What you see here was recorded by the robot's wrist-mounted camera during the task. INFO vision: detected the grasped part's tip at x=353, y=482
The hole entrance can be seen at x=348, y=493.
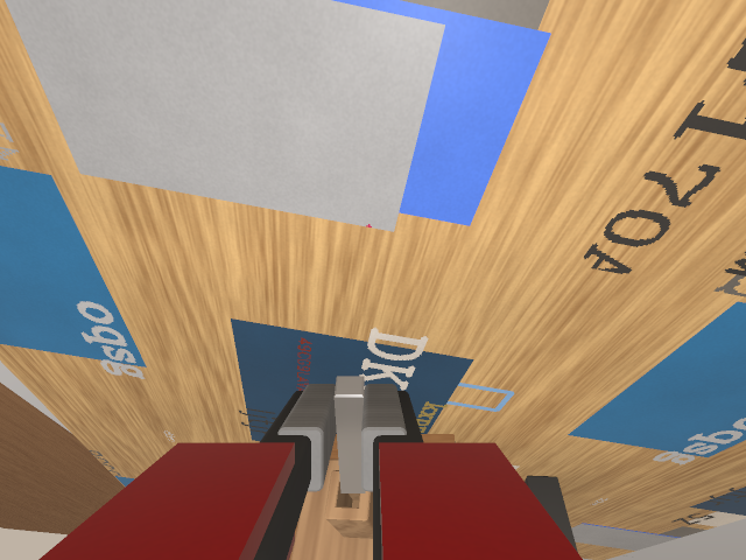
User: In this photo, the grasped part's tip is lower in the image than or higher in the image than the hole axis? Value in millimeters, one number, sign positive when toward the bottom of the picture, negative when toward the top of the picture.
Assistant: +1.4
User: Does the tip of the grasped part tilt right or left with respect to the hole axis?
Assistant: Left
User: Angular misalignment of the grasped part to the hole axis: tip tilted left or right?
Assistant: Left
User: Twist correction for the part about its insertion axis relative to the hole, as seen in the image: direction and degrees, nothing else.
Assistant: clockwise 6.3°
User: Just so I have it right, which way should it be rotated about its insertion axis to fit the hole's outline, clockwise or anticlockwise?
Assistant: Clockwise
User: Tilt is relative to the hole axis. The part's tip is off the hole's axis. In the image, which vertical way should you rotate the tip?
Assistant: Up
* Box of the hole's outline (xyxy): [335, 480, 361, 507]
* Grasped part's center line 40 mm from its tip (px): x=350, y=394
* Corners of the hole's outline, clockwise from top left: x=339, y=480, x=361, y=481, x=358, y=507, x=335, y=506
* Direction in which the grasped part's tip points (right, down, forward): [0.00, 0.88, 0.48]
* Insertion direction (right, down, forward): [0.19, 0.73, 0.66]
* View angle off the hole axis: 22.4 degrees
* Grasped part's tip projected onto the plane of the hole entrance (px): x=362, y=496
